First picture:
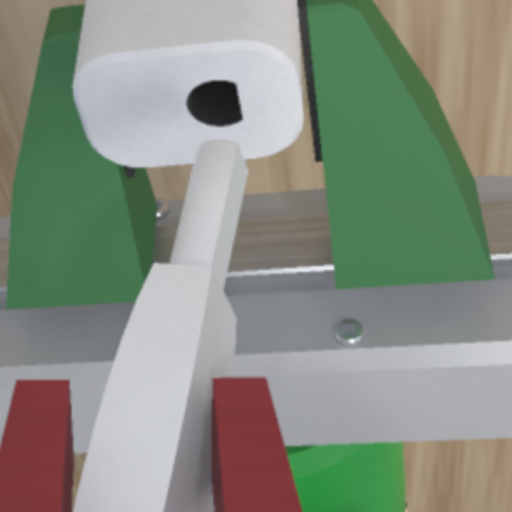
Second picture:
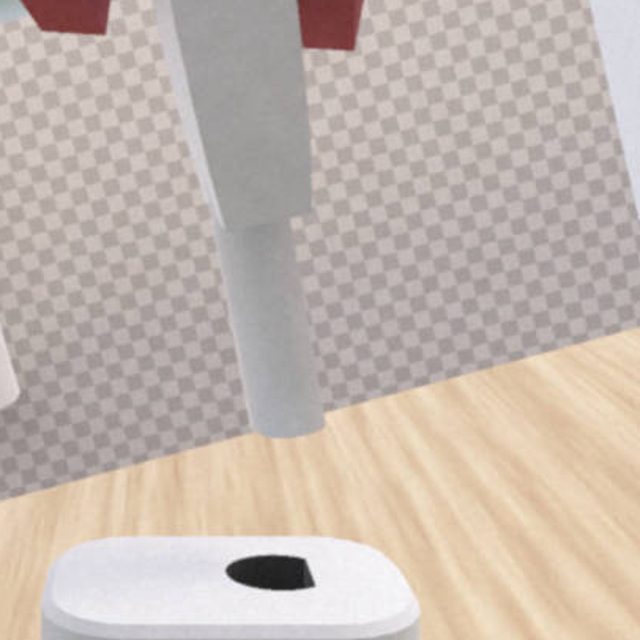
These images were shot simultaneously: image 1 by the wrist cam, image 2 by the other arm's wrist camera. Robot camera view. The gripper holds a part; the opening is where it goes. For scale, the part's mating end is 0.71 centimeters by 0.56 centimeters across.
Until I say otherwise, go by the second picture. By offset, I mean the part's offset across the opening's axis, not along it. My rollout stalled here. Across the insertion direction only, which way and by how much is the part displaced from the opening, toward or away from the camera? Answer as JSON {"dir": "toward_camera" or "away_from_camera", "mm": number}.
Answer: {"dir": "away_from_camera", "mm": 2.8}
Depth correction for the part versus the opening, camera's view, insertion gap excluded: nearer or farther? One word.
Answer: nearer
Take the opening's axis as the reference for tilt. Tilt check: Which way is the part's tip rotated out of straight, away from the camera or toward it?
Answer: The tip is rotated 10° away from the camera.
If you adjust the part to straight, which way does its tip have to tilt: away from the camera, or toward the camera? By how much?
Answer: Toward the camera, 10 degrees
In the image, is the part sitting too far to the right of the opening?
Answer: Yes
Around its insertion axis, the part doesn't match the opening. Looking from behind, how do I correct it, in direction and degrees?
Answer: Clockwise by 4°
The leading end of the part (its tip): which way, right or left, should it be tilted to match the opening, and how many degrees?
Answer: Left, 10°
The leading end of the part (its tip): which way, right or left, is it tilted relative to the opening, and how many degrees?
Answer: Right, 10°
